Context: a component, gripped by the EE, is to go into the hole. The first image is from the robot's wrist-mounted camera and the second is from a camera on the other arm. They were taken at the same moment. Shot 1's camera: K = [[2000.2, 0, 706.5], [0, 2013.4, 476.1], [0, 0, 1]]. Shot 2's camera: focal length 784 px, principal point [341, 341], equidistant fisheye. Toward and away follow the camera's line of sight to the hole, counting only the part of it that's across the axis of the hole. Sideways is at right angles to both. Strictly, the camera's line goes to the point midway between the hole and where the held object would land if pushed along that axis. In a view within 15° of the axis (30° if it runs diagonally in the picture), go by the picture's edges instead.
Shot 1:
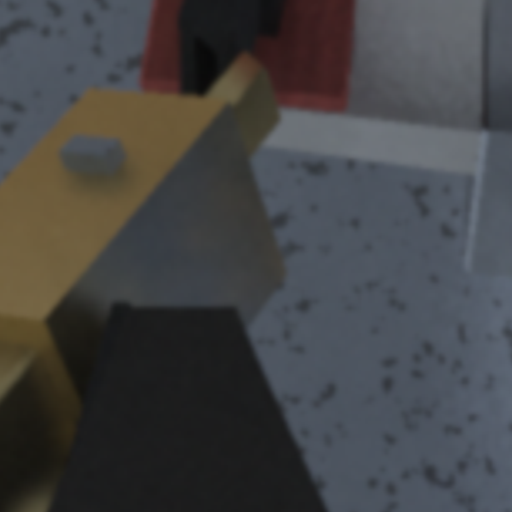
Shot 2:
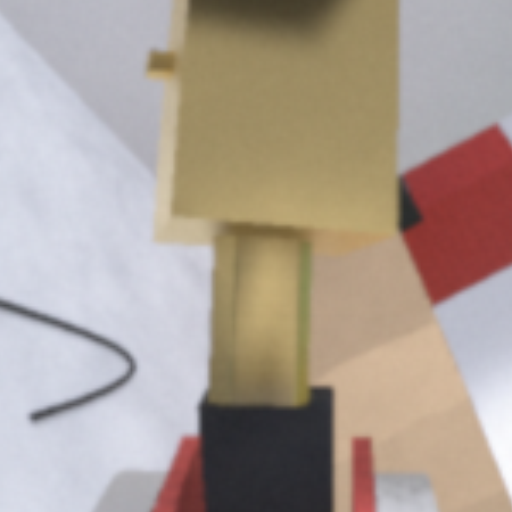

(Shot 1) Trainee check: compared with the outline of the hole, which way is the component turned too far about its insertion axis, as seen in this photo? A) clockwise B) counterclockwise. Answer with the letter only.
B
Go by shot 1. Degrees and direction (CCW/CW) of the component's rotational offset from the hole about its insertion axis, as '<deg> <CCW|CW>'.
19 CCW
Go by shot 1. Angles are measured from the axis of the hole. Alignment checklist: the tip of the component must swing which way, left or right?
left
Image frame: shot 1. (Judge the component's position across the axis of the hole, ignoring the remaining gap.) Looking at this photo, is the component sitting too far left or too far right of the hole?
It's sitting too far right.
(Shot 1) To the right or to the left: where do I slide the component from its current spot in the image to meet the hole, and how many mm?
To the left, 4.5 mm
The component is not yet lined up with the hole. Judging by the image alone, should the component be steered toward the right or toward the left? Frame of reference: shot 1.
Toward the left
